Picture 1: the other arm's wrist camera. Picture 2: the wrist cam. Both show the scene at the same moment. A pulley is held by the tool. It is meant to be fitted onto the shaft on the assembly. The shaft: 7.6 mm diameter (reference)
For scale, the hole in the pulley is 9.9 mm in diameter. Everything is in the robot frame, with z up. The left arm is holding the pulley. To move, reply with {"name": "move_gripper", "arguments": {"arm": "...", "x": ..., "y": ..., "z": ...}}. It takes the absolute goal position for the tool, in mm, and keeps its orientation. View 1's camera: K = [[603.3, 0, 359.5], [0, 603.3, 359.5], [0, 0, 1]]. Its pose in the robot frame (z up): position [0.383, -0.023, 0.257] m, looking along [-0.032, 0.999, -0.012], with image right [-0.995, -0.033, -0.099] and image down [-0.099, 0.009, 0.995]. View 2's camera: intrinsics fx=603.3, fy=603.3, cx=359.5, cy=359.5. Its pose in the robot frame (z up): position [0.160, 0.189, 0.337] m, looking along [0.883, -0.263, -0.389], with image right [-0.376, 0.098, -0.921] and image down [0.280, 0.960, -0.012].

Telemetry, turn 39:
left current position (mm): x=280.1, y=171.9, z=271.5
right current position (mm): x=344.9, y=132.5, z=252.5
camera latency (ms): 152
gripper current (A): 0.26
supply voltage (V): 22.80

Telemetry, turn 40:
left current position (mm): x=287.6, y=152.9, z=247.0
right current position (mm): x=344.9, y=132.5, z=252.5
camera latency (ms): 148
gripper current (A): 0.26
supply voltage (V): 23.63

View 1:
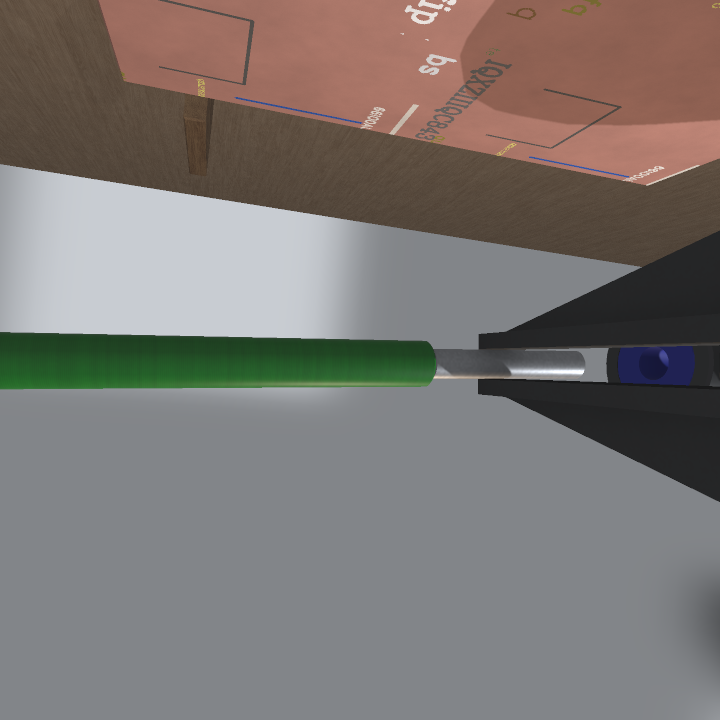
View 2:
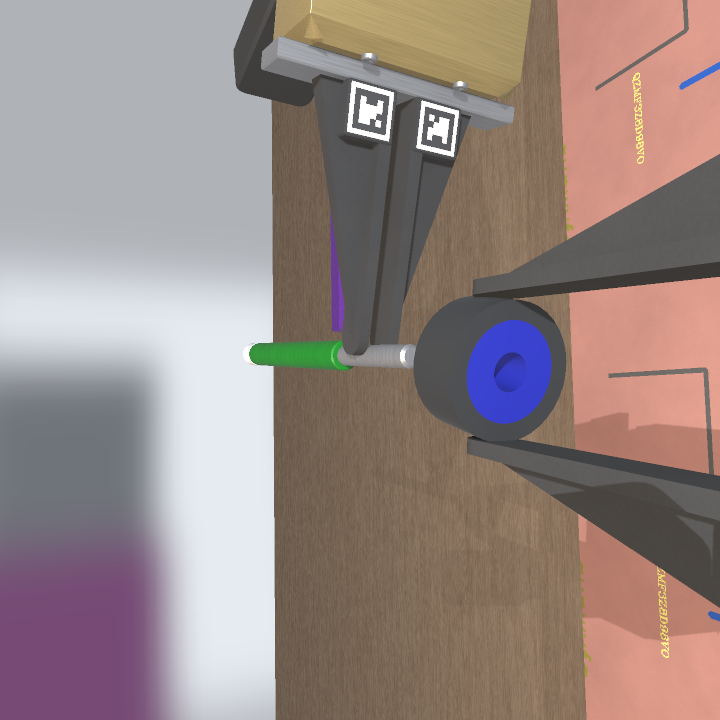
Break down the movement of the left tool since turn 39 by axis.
x=7.5, y=-19.0, z=-24.5
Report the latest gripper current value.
0.26 A
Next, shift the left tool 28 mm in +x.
{"name": "move_gripper", "arguments": {"arm": "left", "x": 315.6, "y": 152.9, "z": 247.0}}
